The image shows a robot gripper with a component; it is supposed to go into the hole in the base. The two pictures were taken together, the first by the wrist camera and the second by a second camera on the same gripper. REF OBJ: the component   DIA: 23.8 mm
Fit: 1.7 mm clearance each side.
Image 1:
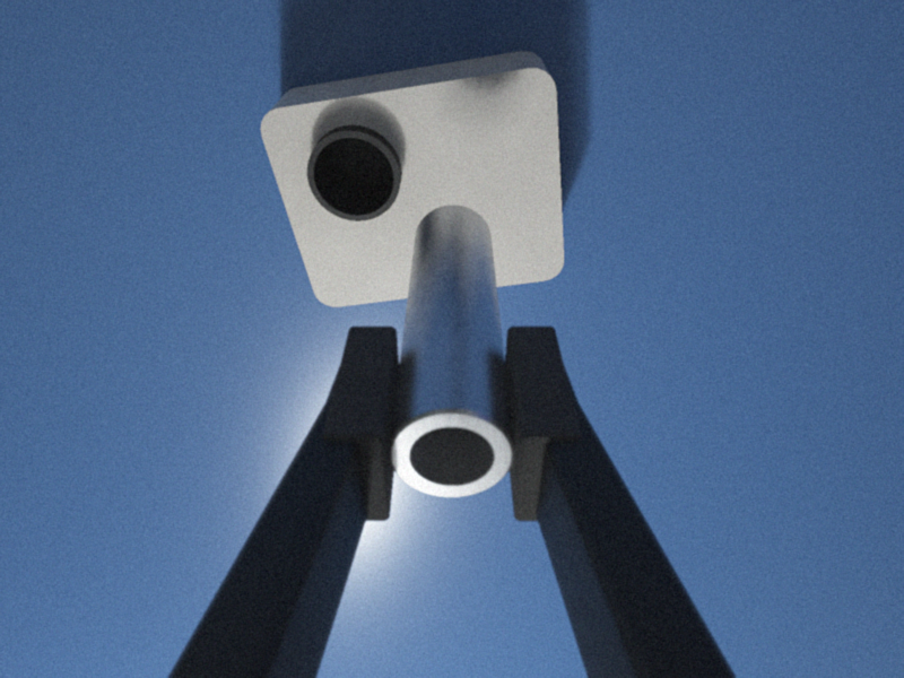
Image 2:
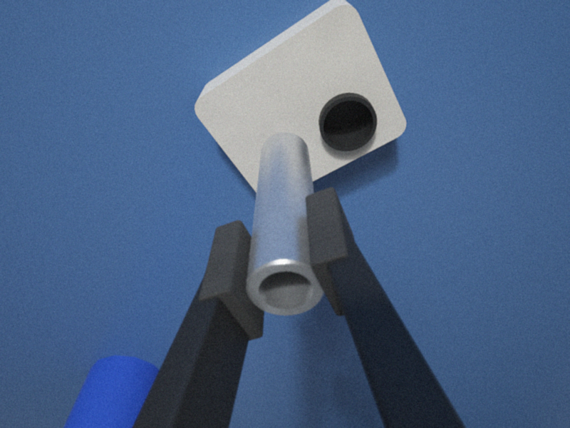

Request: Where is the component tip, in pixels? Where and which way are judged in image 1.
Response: (453, 240)
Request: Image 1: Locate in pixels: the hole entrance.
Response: (353, 178)
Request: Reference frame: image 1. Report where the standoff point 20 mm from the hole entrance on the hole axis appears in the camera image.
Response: (344, 201)
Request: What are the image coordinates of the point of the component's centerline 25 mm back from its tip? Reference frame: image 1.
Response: (452, 281)
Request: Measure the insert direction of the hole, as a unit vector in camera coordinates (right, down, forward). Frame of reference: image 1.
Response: [0.00, -0.59, 0.81]
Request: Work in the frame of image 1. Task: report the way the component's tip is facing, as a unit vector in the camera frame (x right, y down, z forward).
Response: [0.00, -0.59, 0.81]
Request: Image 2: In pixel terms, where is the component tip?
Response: (284, 154)
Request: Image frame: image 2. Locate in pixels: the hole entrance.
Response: (348, 125)
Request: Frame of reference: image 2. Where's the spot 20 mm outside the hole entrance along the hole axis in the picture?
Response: (353, 140)
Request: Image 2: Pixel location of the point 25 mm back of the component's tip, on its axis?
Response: (285, 180)
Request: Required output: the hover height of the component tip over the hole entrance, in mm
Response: 27.2
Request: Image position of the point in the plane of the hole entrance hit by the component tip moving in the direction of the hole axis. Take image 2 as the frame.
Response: (284, 132)
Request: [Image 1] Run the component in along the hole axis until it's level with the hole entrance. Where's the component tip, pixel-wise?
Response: (453, 205)
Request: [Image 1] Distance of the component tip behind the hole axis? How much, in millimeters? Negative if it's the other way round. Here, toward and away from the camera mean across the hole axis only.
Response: 2.3
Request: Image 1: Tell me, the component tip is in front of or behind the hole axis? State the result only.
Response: behind
